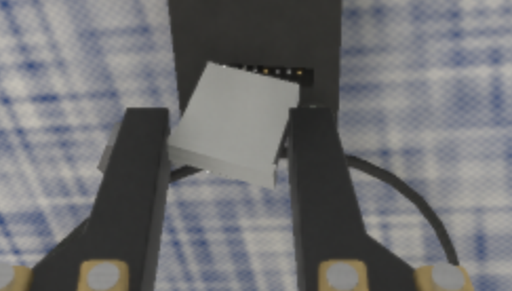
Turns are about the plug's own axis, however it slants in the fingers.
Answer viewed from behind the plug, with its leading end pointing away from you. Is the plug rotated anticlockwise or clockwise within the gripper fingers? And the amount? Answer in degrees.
3° anticlockwise
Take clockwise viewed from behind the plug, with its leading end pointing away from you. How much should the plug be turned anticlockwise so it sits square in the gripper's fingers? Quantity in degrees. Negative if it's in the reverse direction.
-3
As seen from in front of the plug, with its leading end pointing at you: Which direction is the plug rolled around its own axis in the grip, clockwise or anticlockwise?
clockwise
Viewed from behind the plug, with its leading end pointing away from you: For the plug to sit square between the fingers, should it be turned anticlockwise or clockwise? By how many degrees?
3° clockwise
